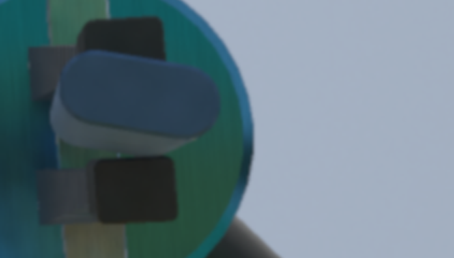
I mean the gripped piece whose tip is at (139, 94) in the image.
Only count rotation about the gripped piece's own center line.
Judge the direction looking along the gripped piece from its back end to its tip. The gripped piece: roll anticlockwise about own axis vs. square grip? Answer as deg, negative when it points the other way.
13

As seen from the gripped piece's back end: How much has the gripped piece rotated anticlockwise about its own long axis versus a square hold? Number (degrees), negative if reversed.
13

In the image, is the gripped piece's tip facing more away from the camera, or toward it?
Toward
